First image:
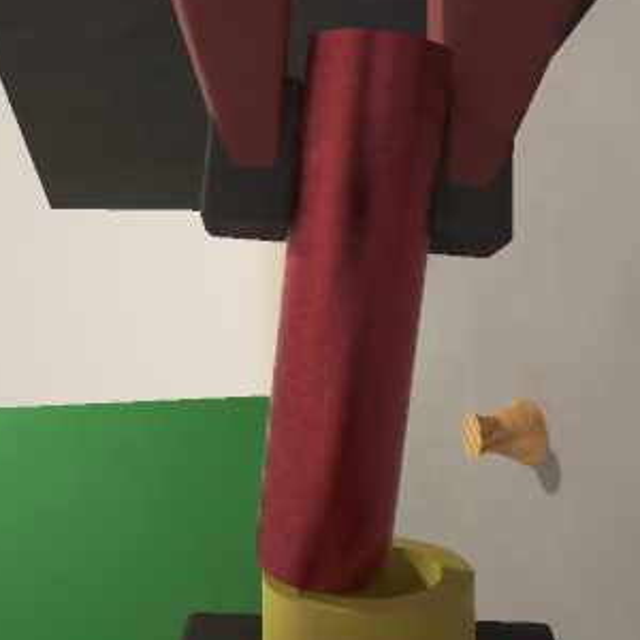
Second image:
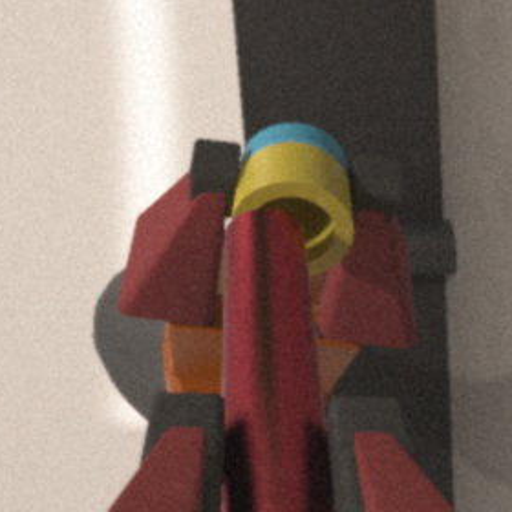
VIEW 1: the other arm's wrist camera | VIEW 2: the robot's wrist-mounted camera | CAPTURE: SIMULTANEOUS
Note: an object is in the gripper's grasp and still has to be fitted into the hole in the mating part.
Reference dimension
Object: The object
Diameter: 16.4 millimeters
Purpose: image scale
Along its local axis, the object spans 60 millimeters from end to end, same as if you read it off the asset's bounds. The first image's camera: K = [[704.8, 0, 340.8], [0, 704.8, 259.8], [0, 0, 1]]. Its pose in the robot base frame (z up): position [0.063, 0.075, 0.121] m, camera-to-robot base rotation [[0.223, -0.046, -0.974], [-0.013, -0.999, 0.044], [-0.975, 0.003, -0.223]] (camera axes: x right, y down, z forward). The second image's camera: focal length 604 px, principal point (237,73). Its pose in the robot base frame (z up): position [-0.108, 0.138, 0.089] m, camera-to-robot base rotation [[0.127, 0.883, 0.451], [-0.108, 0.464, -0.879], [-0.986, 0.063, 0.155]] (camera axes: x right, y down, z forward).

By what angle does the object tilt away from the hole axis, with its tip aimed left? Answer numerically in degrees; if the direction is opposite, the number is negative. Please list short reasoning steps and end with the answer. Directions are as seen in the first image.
Tip at (322,555)
50 mm back along its center line: (369,138)
If it were straight, that would be at (321,146)
The difference has a component of 48.1 px right
At about 8.32 px/mm, that's 48.1 / 8.32 = 5.8 mm
Its rear end leans asin(5.8 / 50) = 7° that way, so its tip points left
=> 7

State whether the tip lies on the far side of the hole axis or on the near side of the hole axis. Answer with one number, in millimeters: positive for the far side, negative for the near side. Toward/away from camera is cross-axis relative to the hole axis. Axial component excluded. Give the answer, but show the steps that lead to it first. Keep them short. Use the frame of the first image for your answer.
The first image: tip at (322,555), hole at (368,568)
The second image: tip at (264,235), hole at (291,231)
Let g be the gap along the axis, d the offset away from the first image's camera, and s the offset to the right in the first image
s ≈ -5.5 mm
In the first image it looks 1.4 mm out along the axis: 0.94 g + 0.33 d + 0.01 s = 1.4
In the second image it looks 1.0 mm out along the axis: 0.65 g - 0.75 d + 0.09 s = 1.0
Solving: g = 1.7 mm, d = -0.5 mm
=> -0.5

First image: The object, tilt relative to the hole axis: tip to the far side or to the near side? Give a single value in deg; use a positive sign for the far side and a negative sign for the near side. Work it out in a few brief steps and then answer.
If it were straight, the object would be seen about 71° from end-on
It's seen about 63° from end-on
Its rear end leans 71 - 63 = 8° to the near side, so its tip points to the far side
=> 8
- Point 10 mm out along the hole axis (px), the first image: (367,484)
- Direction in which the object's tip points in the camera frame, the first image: [-0.11, 0.99, 0.08]
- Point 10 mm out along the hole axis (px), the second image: (290,266)
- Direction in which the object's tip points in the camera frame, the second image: [0.00, -0.58, 0.81]
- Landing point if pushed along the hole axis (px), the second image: (264,229)
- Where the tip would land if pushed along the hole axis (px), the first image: (322,570)

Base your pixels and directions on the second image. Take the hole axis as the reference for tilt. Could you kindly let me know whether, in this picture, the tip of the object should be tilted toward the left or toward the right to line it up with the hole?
The tip should be tilted toward the right.

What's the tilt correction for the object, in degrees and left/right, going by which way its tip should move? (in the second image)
6° right
